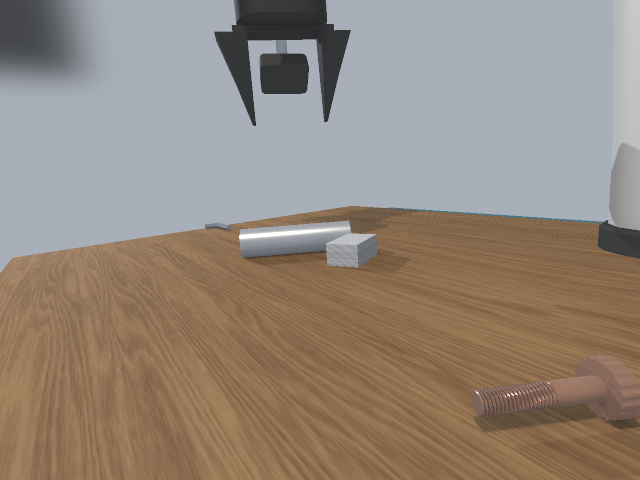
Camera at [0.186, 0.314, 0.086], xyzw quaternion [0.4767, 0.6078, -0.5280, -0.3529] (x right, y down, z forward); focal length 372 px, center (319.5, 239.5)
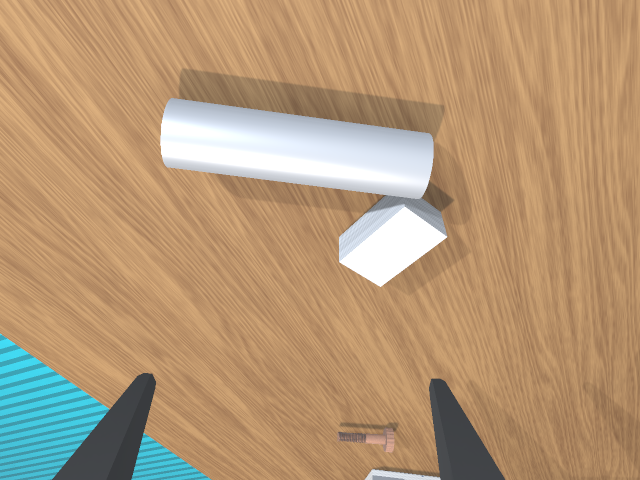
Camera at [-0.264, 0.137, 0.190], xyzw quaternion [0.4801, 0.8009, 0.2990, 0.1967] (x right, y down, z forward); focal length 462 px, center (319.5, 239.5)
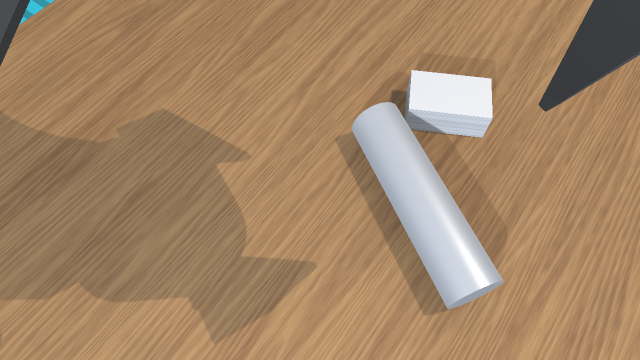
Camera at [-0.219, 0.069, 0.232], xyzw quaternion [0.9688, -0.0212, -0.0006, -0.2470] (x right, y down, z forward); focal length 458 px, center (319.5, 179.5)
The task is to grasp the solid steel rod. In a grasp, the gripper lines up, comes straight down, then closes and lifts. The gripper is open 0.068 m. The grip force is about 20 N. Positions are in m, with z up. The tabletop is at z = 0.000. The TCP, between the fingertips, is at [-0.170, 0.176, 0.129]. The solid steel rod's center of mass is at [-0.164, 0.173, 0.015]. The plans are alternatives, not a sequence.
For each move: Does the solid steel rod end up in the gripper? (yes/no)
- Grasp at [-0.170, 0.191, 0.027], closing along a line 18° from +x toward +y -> no
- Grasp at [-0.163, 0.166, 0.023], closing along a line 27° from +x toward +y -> no
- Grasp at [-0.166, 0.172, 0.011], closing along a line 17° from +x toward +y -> yes
